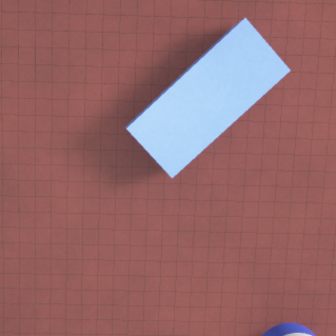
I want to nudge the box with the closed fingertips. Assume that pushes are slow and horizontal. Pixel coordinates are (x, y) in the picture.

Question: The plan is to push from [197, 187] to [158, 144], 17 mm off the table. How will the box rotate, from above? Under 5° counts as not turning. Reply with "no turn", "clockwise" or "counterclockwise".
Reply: clockwise
